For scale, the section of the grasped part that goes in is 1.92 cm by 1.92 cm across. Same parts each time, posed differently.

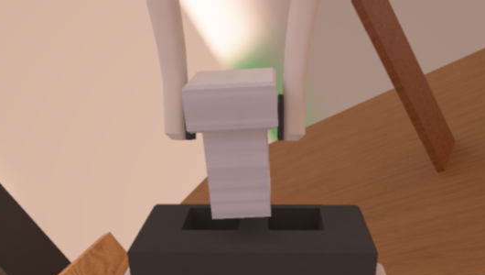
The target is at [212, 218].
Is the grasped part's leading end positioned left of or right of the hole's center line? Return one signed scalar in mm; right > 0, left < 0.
+10.9

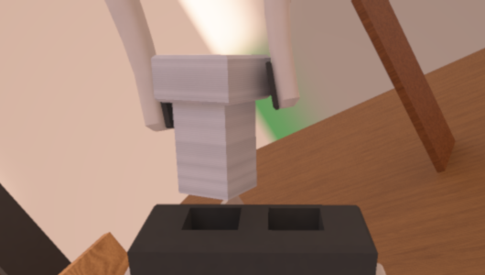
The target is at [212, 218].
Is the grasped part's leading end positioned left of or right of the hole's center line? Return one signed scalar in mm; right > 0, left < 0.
+2.5

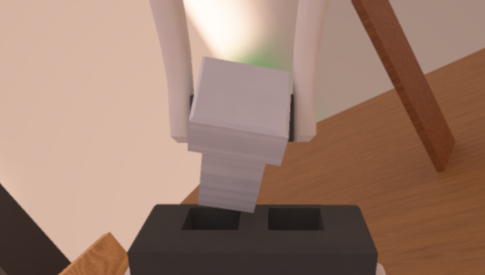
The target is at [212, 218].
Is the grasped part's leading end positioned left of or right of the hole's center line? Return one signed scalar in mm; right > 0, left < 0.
+6.2

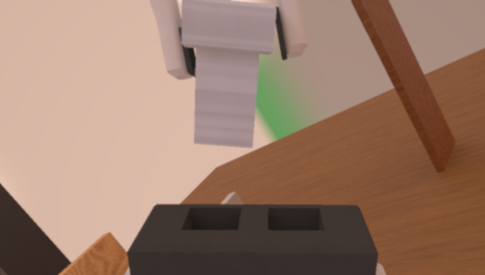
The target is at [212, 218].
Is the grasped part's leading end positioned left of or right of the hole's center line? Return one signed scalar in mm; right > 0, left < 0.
+5.6

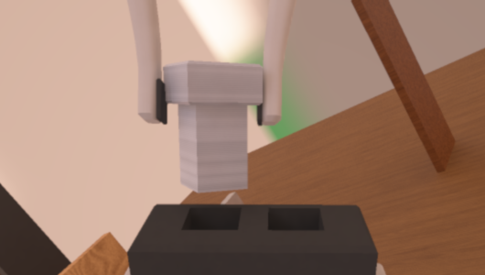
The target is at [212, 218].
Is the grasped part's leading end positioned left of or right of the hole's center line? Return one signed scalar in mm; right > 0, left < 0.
+0.8
